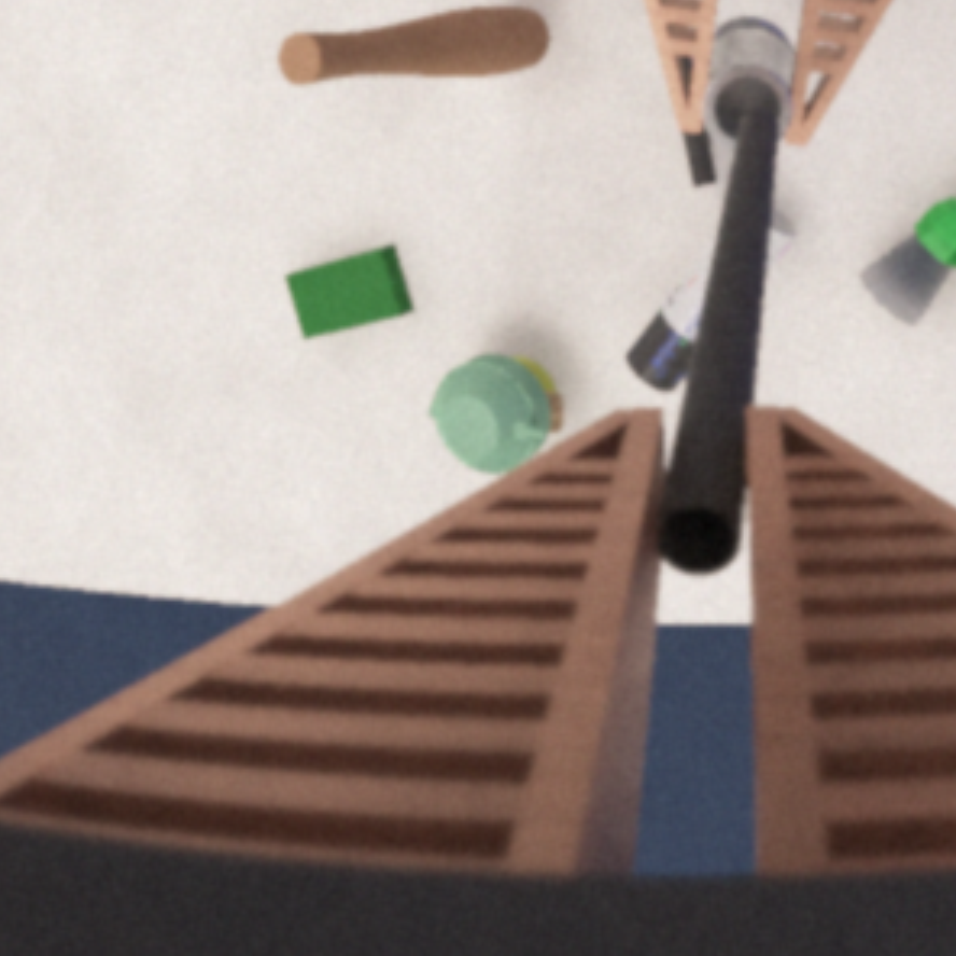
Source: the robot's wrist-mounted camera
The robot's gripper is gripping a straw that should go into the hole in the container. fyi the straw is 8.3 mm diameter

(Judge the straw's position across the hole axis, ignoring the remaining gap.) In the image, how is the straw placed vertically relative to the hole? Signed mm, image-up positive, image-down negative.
-2 mm
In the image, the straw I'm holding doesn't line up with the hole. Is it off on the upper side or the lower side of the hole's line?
lower
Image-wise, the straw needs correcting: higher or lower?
Higher
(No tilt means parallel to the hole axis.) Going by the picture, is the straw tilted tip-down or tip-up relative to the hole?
tip-up
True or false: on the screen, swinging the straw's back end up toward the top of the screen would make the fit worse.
False
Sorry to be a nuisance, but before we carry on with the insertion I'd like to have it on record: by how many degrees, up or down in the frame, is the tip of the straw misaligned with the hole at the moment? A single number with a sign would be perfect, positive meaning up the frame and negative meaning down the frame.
+5°
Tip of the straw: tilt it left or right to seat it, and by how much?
Left by 2°
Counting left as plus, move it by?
3 mm
